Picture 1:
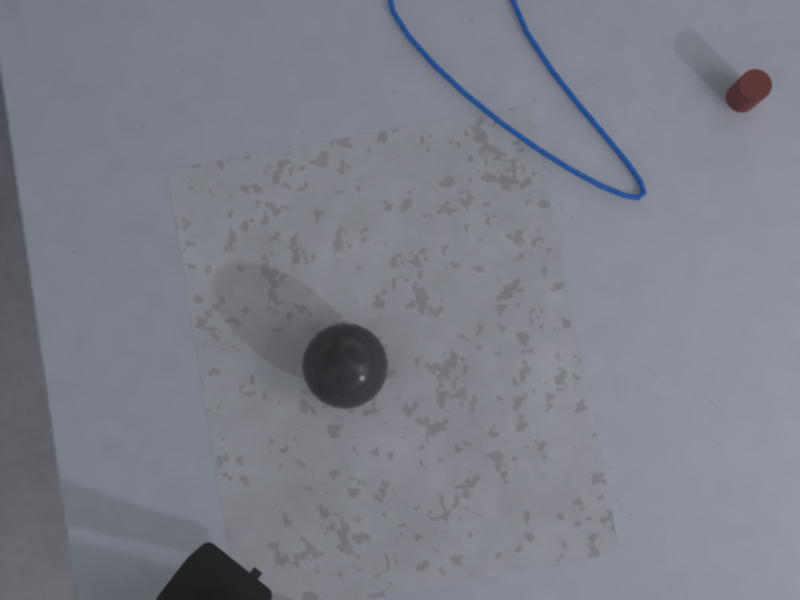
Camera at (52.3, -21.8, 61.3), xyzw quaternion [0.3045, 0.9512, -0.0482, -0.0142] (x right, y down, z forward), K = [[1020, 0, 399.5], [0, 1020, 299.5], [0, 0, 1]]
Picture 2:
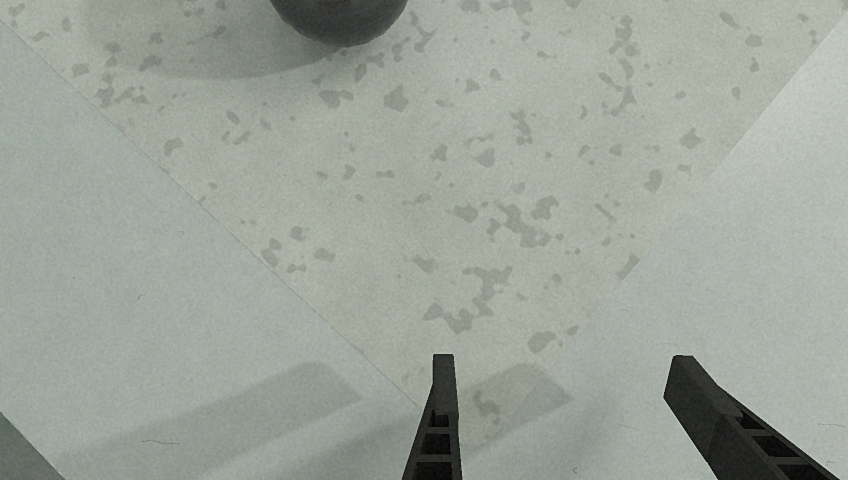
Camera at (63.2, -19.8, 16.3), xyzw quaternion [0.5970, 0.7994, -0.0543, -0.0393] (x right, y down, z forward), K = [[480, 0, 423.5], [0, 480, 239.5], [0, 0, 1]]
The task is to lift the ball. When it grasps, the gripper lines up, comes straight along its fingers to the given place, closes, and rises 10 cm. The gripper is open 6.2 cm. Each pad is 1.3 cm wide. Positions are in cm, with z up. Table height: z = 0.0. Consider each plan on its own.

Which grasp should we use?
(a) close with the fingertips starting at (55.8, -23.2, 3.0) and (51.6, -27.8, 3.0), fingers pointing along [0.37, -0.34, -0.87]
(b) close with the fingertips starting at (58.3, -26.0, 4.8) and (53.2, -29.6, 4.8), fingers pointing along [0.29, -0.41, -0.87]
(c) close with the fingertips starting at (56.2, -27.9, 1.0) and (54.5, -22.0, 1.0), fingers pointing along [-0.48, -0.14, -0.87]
(a)

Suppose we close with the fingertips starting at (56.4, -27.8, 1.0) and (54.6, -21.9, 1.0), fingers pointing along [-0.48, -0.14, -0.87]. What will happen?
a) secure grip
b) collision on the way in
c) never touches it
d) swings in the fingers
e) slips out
e

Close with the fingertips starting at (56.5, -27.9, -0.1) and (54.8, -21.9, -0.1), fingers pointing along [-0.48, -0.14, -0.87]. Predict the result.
A finger hits the table on the way in.

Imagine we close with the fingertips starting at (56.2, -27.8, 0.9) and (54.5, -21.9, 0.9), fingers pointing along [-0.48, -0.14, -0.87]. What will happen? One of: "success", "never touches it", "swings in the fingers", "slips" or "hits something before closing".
slips

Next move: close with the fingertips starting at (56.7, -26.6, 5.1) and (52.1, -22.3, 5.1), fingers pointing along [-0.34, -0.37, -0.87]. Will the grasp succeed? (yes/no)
no

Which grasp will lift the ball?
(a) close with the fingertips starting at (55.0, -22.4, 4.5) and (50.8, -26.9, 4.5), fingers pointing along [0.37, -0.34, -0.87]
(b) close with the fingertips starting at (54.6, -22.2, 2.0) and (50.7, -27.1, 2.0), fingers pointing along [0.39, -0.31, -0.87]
(b)
